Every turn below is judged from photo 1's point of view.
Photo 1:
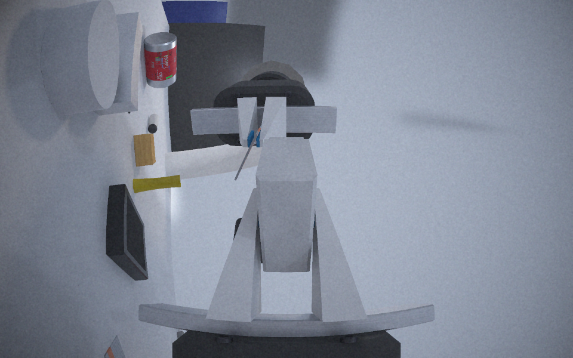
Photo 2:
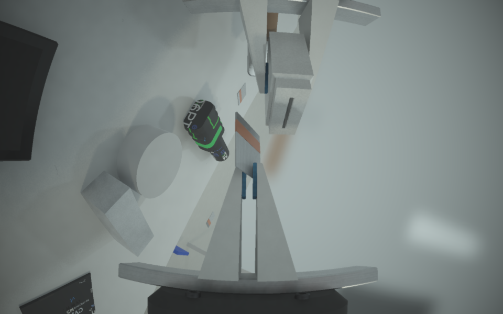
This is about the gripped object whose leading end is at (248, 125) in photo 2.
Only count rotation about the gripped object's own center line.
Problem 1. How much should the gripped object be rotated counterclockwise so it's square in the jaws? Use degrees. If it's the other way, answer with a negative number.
27
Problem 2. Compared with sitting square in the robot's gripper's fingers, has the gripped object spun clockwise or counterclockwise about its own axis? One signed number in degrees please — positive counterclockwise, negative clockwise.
-27
